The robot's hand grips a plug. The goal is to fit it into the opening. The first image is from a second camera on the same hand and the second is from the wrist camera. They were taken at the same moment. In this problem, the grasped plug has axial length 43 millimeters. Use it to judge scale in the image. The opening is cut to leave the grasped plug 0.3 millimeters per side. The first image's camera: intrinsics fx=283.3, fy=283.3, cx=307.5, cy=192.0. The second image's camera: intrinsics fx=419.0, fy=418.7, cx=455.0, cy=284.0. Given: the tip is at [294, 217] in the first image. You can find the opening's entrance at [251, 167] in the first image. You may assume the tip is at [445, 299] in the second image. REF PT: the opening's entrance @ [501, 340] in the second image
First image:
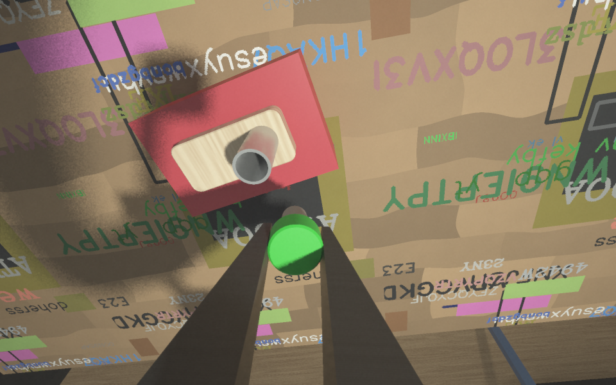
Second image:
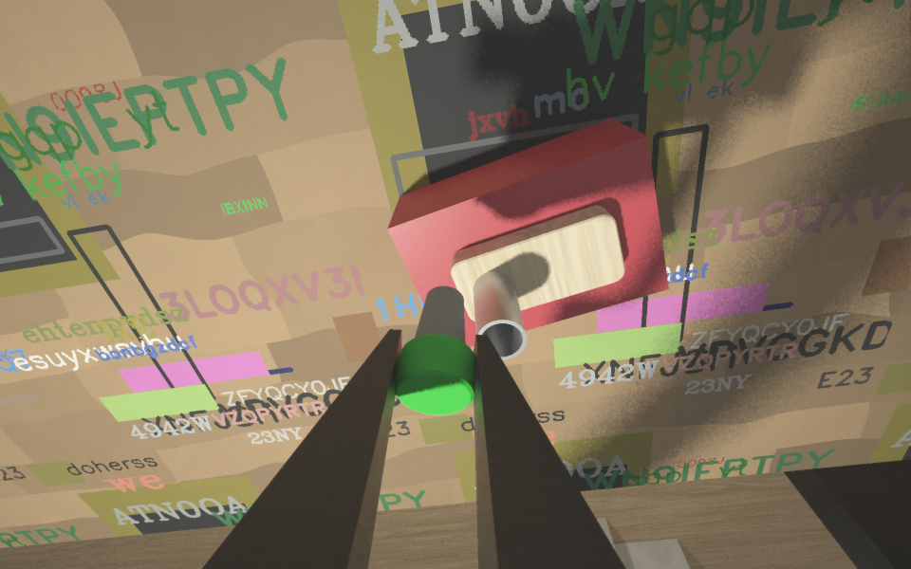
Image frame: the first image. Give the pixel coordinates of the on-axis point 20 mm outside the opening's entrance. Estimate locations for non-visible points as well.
[245, 183]

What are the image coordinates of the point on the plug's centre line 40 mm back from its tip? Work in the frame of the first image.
[295, 248]

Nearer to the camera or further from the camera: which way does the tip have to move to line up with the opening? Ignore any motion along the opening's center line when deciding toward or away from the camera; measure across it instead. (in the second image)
further

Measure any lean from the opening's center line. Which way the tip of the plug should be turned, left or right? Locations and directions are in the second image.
It should be turned to the left.

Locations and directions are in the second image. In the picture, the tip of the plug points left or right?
right

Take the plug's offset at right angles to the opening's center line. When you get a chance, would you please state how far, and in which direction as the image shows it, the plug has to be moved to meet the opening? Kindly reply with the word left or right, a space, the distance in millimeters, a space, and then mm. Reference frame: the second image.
right 22 mm

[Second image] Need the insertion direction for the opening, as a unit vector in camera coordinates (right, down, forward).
[0.00, -0.50, 0.87]

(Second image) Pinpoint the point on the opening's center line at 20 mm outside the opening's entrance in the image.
[506, 371]

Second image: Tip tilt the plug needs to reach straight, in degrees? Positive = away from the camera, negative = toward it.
+14°

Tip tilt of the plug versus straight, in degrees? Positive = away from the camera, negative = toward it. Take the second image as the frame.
-14°

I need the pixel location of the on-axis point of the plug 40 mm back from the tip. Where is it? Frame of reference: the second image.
[434, 388]

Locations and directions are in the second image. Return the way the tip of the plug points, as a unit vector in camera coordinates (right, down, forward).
[0.07, -0.69, 0.72]

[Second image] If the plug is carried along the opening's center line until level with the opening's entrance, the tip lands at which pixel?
[445, 286]

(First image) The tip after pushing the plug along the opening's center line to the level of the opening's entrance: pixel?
[295, 207]

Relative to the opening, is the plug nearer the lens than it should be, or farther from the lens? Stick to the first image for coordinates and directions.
Farther

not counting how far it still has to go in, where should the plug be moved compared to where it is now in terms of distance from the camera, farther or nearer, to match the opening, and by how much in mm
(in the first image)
nearer, 21 mm
